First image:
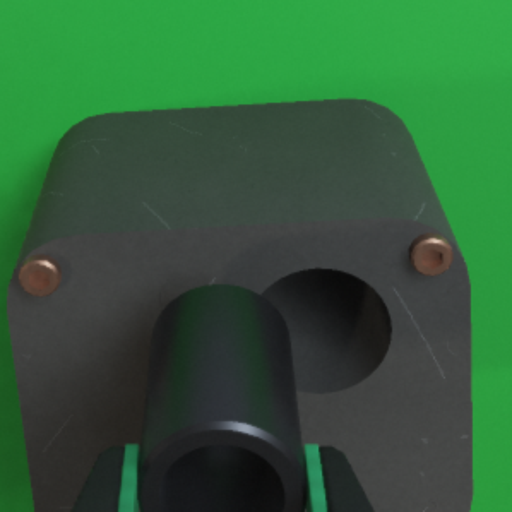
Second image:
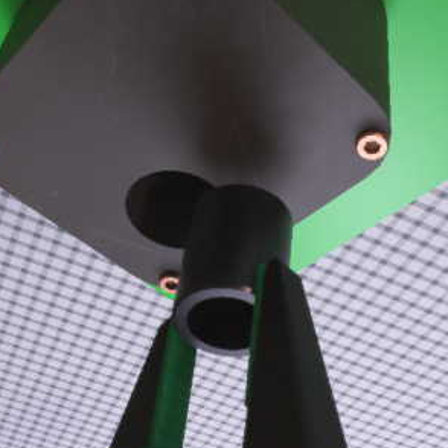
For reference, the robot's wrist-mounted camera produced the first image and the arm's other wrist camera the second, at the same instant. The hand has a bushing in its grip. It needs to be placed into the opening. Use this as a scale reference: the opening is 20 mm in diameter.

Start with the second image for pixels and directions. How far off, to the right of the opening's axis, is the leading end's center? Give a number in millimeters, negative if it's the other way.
+11.9
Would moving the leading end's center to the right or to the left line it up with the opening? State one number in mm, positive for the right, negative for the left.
-11.9
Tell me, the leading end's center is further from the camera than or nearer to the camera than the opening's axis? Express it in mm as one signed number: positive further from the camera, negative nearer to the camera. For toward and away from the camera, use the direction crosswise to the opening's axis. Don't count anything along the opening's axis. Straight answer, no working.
-8.1
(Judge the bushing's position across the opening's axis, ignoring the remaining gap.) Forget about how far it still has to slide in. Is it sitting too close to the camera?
Yes
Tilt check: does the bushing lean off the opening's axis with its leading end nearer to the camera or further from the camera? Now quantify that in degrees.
0°
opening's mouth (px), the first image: (319, 332)
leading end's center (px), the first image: (220, 345)
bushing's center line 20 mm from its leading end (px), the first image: (221, 473)
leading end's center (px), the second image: (241, 223)
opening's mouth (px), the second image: (177, 211)
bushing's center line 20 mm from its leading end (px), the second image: (229, 309)
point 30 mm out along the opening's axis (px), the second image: (151, 335)
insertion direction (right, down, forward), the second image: [0.09, -0.77, 0.63]
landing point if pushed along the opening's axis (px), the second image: (246, 192)
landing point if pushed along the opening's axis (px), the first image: (220, 303)
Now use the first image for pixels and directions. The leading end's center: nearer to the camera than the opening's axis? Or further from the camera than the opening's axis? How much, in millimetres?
nearer, 5.5 mm
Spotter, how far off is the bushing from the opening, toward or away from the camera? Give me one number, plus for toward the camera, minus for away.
+5.5 mm
